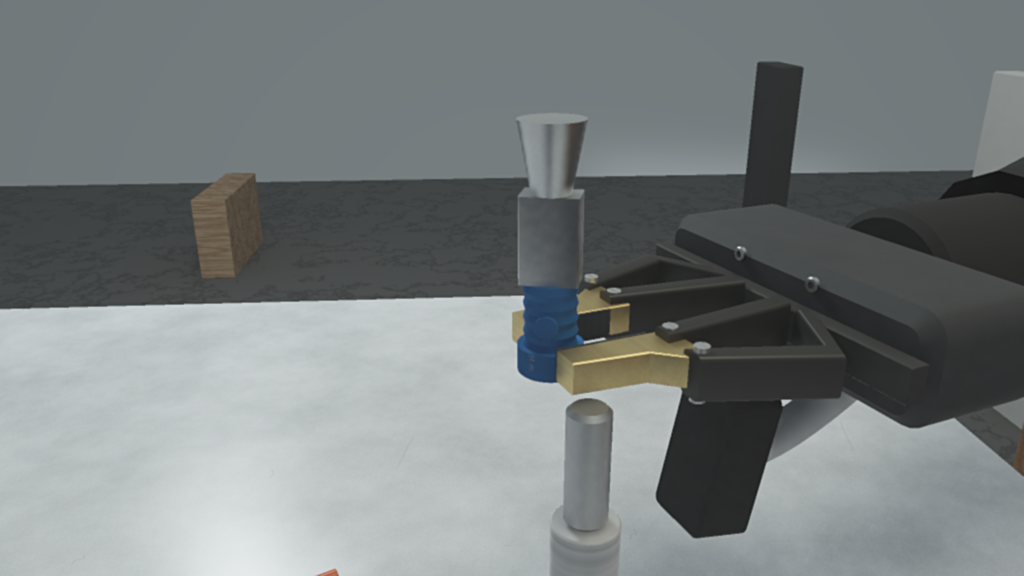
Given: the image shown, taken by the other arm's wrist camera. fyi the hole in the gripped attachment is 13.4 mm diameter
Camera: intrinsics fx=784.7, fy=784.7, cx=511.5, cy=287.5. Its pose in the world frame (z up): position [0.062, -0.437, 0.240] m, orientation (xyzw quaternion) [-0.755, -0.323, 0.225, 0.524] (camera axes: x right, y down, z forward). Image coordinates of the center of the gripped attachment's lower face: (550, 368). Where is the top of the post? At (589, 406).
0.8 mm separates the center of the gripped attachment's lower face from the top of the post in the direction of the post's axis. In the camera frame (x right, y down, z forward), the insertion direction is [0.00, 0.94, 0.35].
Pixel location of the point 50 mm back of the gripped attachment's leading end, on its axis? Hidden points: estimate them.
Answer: (551, 204)

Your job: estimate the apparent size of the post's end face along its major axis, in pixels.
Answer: 37 px

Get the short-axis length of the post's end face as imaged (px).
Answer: 18 px

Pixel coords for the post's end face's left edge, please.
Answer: (571, 406)

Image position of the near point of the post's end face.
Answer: (589, 416)

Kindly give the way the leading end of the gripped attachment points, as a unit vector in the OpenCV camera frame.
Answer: [0.01, 0.94, 0.35]

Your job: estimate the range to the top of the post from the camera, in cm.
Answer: 21.6 cm

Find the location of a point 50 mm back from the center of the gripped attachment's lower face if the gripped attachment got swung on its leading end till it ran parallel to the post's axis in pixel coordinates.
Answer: (553, 204)

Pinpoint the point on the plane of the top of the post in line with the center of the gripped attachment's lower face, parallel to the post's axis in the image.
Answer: (550, 370)

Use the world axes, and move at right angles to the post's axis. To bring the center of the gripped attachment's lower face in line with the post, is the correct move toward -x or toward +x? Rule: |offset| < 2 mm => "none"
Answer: +x

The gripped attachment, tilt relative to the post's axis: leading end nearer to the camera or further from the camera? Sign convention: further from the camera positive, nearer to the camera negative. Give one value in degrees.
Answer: 0

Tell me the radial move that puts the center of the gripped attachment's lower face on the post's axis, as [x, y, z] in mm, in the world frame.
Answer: [22.5, -8.1, 0.0]

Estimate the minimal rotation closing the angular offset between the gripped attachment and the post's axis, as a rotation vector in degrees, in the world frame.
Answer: [-1, 0, 0]

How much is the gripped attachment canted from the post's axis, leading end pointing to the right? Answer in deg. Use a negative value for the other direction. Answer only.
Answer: 1

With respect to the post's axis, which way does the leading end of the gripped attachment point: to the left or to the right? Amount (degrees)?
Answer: Right, 1 deg

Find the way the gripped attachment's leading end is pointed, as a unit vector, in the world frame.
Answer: [0.00, 0.01, -1.00]

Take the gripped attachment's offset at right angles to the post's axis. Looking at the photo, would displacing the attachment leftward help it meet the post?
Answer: No

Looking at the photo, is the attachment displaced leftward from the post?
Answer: Yes

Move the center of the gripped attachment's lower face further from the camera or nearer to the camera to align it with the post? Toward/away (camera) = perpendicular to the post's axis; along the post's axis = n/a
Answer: Nearer

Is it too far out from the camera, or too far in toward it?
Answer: Too far out from the camera, 21.0 mm.

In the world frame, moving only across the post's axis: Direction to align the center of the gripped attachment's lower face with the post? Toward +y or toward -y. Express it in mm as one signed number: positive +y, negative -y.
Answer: -8.1

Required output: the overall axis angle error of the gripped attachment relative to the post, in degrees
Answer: 1 deg
